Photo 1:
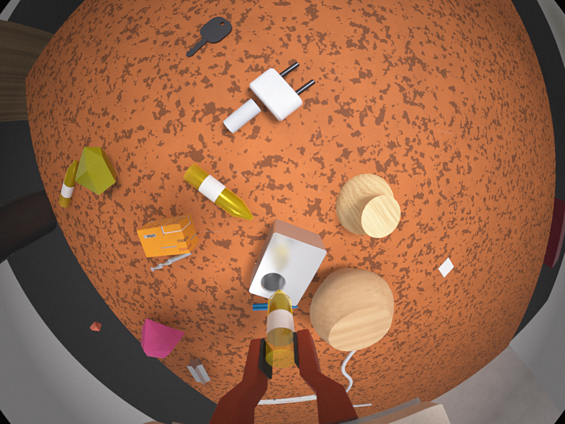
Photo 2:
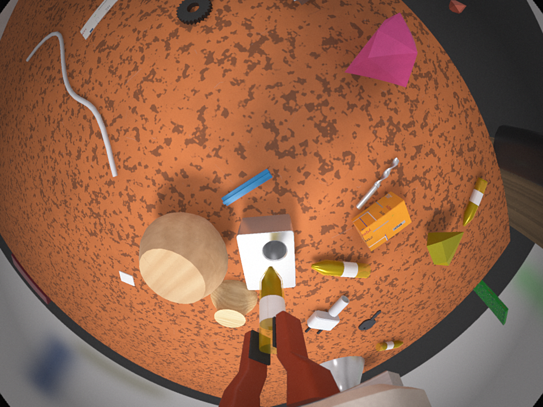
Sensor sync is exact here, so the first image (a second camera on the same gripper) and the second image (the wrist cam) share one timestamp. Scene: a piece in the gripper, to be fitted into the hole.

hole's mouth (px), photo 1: (273, 283)
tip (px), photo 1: (279, 291)
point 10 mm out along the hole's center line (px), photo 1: (272, 290)
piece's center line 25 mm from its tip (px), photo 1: (279, 311)
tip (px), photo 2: (270, 266)
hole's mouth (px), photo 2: (274, 251)
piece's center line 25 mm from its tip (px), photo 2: (271, 292)
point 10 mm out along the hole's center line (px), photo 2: (275, 258)
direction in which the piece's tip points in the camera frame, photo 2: [-0.03, -0.46, 0.89]
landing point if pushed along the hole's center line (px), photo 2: (270, 255)
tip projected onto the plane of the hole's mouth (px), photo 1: (279, 280)

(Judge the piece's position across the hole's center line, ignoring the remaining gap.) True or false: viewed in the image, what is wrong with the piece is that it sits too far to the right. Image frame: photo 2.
False

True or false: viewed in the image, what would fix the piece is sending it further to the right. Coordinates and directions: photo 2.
True

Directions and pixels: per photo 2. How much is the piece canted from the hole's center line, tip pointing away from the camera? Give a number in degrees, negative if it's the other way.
-6

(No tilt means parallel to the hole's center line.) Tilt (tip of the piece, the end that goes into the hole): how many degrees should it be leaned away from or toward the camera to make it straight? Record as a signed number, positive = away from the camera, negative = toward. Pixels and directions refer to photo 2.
6°

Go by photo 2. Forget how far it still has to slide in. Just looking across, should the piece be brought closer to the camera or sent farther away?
closer

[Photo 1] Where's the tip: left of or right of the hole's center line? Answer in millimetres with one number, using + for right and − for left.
5.0

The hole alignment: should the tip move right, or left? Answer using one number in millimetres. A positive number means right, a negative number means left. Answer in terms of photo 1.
-5.0
